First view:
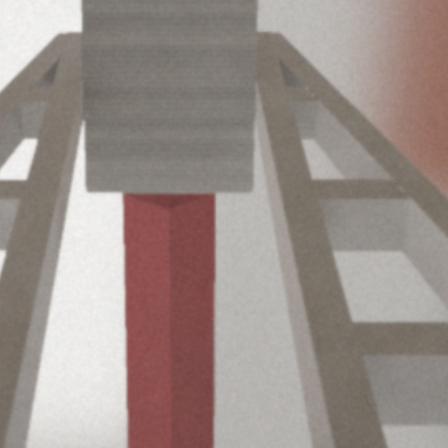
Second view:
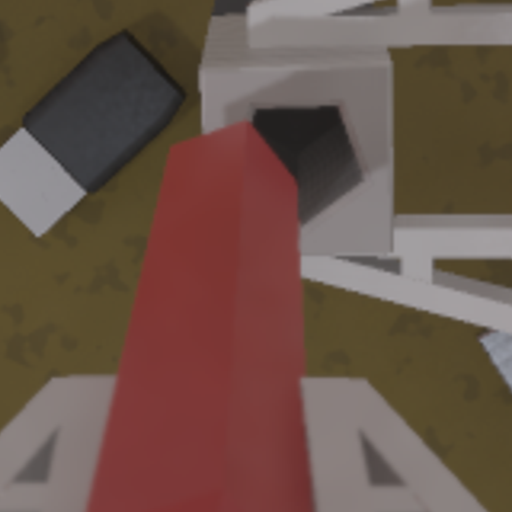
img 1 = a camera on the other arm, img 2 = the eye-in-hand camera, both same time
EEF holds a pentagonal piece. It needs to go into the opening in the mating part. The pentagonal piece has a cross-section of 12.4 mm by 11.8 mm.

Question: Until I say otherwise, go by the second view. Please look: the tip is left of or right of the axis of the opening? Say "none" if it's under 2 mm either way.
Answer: Left
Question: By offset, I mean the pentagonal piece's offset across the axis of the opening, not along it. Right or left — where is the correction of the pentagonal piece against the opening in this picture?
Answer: Right
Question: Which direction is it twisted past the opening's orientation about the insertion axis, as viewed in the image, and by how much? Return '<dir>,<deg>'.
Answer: counterclockwise,18
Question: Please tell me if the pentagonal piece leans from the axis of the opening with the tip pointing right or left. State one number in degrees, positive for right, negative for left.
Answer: 0
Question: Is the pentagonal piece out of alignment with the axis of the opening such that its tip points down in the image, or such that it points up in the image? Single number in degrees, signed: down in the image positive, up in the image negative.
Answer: 0
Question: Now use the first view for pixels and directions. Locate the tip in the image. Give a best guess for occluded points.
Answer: [168, 179]
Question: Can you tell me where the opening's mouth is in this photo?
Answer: [169, 160]
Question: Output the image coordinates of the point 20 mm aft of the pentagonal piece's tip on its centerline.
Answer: [169, 311]
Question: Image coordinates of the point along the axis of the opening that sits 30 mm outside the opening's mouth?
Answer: [169, 368]
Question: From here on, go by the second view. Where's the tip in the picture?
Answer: [227, 181]
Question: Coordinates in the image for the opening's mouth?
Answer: [298, 163]
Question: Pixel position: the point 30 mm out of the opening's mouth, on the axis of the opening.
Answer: [302, 254]
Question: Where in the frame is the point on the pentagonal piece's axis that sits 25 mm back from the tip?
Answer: [220, 261]
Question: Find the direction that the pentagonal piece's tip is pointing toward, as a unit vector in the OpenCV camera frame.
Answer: [0.04, -0.30, 0.95]
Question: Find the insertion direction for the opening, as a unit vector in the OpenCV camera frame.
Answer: [0.04, -0.30, 0.95]
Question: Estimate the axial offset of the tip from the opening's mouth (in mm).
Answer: 6.0
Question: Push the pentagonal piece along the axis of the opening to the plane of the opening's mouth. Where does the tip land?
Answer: [229, 165]
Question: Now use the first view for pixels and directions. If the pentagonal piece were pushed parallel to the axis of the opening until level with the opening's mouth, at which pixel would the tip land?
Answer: [168, 138]
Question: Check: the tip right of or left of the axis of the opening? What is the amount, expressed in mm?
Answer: 0.0 mm
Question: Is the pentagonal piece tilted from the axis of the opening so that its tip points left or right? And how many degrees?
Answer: 0°
